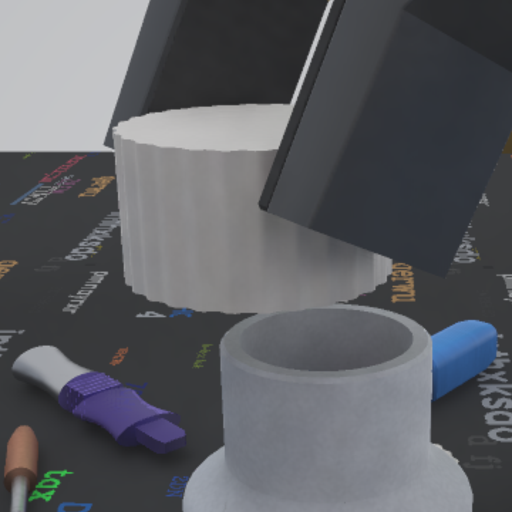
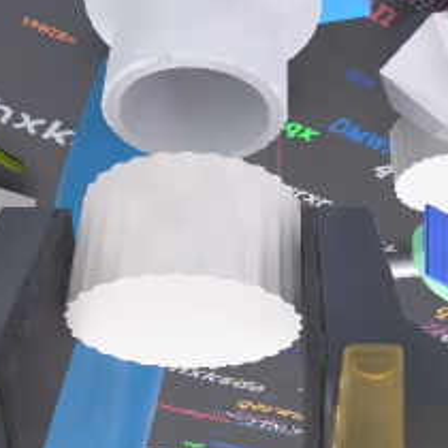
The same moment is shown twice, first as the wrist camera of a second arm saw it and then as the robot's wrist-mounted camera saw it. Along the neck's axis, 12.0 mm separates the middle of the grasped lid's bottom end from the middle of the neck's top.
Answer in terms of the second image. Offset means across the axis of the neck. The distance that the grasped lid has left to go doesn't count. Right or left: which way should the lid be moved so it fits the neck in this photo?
left
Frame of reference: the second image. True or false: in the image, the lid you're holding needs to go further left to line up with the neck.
True
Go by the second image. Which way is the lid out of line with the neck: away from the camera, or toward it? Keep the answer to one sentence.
It is out of line away from the camera.
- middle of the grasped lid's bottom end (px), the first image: [259, 269]
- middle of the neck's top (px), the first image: [326, 337]
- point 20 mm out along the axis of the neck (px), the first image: [324, 201]
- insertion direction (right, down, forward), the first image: [0.00, 0.94, 0.34]
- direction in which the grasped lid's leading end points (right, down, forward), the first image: [0.00, 0.94, 0.34]
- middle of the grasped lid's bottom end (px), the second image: [193, 211]
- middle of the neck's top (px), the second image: [194, 115]
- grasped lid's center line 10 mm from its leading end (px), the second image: [189, 267]
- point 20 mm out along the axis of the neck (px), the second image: [185, 223]
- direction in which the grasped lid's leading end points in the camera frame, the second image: [0.00, -0.77, 0.64]
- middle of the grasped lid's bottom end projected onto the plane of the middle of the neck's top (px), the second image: [197, 150]
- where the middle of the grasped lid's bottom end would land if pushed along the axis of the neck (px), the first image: [262, 352]
